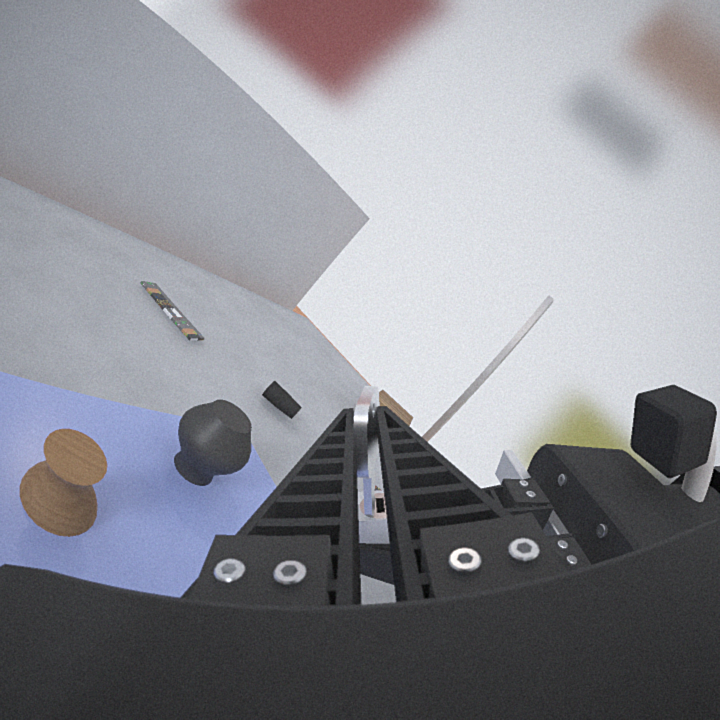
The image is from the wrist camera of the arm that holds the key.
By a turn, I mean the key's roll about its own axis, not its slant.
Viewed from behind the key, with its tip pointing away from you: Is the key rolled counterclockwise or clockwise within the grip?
clockwise

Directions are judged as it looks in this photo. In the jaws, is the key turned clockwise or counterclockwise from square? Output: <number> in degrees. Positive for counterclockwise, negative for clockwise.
-11
